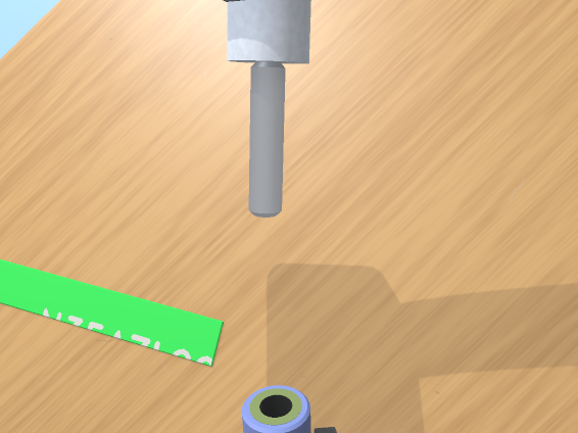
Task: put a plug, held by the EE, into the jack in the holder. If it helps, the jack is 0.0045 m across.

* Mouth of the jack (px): (275, 406)
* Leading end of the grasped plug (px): (265, 214)
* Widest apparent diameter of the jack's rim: 33 px
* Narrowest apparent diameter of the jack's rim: 23 px
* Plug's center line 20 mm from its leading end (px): (268, 44)
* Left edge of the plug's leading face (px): (253, 214)
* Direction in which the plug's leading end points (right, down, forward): [-0.03, 0.98, 0.18]
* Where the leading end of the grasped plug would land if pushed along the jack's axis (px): (275, 406)
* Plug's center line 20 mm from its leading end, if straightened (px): (255, 45)
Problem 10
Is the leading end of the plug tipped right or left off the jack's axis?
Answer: Left
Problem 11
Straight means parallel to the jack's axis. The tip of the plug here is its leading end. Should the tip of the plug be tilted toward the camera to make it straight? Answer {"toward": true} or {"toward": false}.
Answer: {"toward": false}
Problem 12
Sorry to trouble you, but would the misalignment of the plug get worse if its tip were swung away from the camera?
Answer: No
